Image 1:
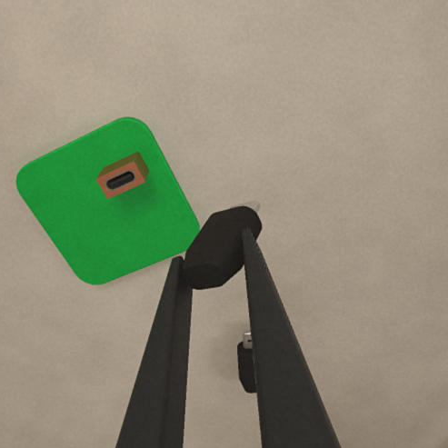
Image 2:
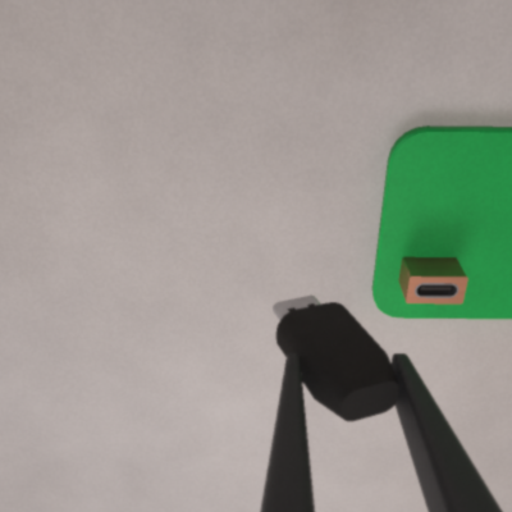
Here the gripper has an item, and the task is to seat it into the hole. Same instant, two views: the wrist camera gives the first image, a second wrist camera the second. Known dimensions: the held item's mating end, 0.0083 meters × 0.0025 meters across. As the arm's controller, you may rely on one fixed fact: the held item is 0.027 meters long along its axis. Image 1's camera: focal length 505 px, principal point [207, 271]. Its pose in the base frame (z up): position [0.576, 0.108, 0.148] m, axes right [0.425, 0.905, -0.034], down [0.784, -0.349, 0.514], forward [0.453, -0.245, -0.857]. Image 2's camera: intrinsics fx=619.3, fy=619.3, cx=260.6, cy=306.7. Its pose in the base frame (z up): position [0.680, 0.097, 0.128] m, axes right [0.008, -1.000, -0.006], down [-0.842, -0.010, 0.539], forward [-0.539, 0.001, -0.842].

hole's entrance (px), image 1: [120, 180]
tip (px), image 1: [245, 207]
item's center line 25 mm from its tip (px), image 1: [207, 270]
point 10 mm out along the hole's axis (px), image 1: [113, 193]
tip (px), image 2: [293, 303]
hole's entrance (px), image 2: [436, 290]
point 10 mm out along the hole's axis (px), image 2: [448, 315]
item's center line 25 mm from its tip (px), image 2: [363, 392]
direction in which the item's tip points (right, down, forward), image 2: [-0.35, -0.51, 0.78]
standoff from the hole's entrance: 0.0248 m
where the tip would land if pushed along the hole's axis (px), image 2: [289, 240]
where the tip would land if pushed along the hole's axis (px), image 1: [242, 171]
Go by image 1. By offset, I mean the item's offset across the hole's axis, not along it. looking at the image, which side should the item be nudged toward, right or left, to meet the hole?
left
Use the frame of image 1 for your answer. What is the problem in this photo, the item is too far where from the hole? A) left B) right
B
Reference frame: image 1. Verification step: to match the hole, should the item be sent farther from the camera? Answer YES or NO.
YES
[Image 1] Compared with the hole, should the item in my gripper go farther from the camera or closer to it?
It should go farther from the camera.
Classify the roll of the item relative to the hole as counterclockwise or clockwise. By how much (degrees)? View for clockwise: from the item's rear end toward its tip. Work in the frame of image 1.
0 degrees
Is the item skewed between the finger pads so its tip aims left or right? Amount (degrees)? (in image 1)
right, 21 degrees
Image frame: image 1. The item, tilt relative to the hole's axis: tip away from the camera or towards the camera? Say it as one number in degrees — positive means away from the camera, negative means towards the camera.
-13
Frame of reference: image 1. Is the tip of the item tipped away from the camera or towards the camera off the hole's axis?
towards
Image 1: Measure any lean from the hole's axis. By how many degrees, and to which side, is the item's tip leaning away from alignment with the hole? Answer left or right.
16 degrees, right
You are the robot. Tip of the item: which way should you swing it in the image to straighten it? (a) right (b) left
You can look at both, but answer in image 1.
b
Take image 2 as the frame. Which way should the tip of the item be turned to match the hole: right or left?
Right
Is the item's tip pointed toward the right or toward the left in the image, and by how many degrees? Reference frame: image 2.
Toward the left, 20°
